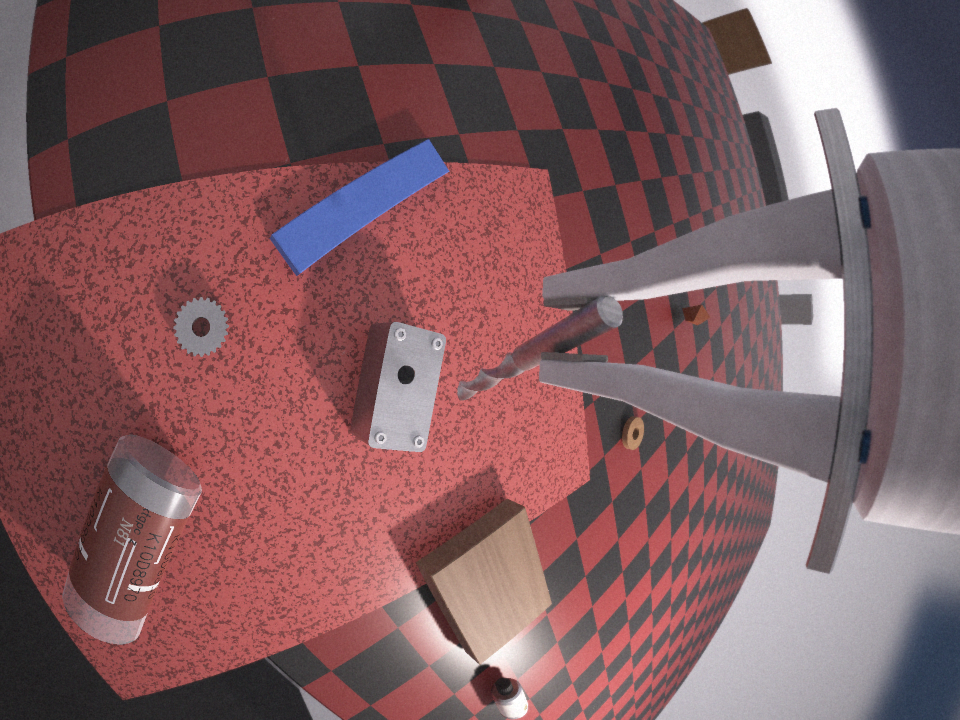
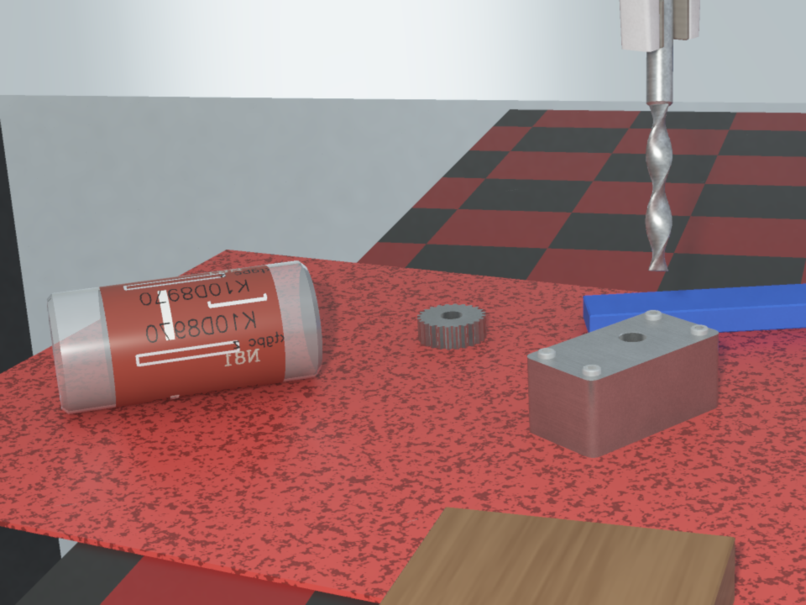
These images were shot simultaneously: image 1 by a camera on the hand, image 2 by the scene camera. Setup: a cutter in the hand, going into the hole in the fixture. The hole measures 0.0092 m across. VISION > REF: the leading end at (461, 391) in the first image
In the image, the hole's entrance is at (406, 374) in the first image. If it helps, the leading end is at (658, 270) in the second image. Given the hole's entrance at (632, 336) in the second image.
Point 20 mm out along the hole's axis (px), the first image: (426, 378)
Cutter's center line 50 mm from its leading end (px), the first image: (517, 361)
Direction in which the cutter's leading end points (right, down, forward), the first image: [-0.40, 0.27, 0.87]
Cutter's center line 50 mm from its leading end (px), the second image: (659, 116)
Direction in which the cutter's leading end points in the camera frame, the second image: [-0.01, 1.00, -0.04]
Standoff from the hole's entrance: 27 mm
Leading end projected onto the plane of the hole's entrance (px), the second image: (658, 349)
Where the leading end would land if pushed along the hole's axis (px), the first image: (430, 385)
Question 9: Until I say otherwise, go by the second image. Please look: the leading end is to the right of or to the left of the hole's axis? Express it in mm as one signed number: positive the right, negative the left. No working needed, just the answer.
9
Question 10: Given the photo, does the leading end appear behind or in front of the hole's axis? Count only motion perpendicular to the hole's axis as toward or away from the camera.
In front
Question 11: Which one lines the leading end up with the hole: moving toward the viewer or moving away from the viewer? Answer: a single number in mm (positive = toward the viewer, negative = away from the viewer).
-12
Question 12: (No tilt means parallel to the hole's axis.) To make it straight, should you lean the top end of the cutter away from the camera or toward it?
toward
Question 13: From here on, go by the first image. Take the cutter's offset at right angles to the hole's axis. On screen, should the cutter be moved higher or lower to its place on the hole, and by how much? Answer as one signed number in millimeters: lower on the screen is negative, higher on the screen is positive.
+3 mm
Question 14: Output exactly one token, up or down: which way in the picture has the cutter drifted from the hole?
down
